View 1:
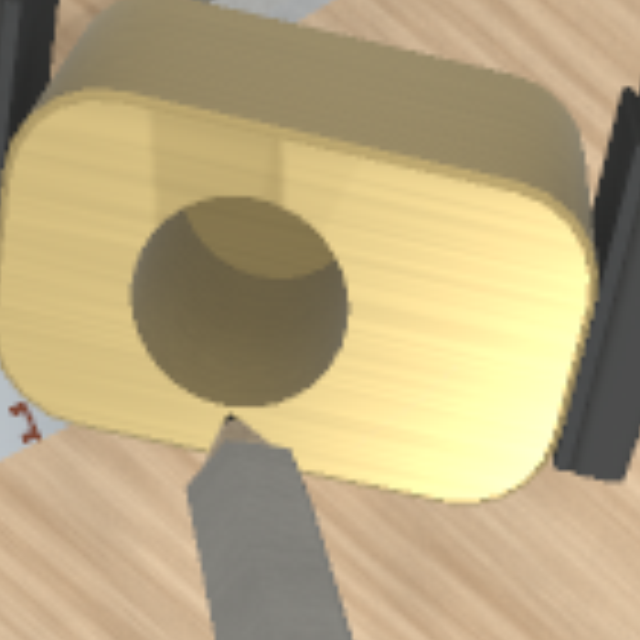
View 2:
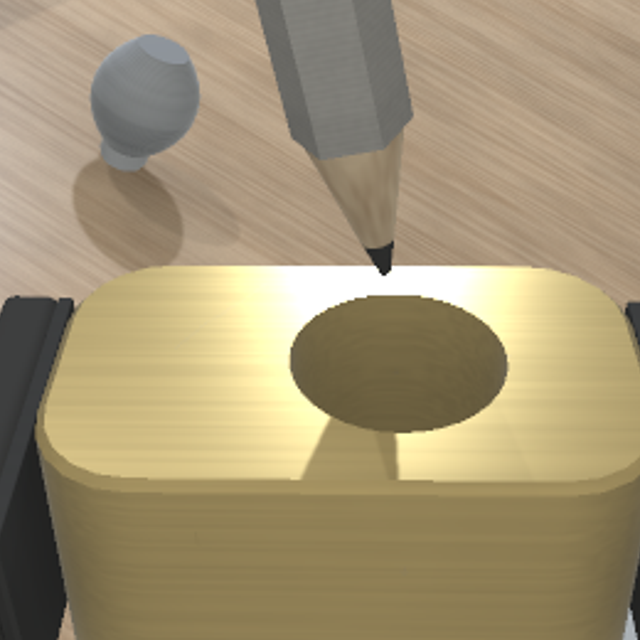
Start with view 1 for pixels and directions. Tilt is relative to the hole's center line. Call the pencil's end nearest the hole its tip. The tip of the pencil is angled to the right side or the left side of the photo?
It is angled to the left side.
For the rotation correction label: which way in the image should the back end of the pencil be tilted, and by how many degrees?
Left, 11°
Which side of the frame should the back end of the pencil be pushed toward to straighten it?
Left
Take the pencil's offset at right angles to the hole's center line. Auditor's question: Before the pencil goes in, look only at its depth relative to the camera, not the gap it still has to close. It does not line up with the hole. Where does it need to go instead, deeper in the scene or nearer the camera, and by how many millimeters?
Nearer the camera, 8.9 mm
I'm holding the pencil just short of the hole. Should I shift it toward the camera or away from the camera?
I should shift it toward the camera.
